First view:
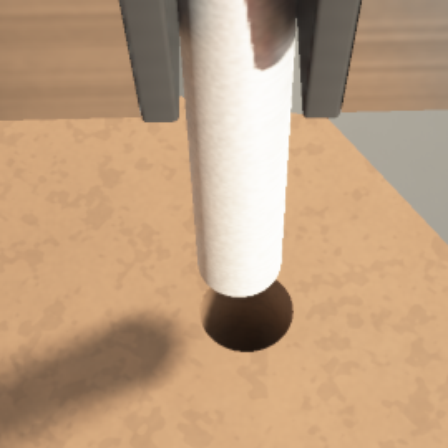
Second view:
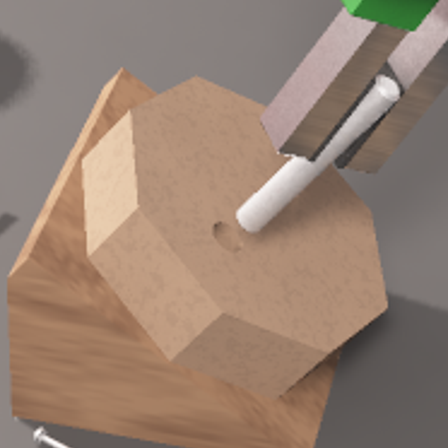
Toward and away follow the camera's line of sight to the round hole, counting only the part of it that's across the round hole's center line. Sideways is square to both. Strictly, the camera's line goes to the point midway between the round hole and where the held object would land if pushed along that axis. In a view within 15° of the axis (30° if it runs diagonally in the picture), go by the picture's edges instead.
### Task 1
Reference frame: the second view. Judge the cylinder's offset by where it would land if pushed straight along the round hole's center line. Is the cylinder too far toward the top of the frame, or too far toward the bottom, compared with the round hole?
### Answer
Too far toward the bottom
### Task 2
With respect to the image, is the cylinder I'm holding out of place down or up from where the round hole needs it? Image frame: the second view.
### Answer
down
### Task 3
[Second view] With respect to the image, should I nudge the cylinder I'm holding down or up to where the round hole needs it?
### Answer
up
